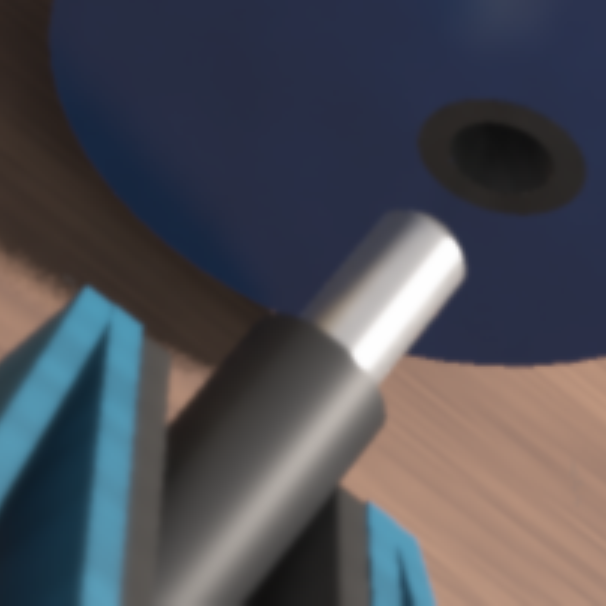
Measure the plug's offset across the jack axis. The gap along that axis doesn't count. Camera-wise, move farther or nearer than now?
Farther

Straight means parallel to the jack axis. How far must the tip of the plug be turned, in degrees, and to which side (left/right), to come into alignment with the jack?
19.9 degrees, left

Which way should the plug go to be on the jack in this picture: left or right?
right

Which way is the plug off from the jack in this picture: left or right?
left

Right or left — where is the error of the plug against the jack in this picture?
Left

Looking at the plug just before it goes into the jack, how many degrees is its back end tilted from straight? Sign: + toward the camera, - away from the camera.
-3.2°
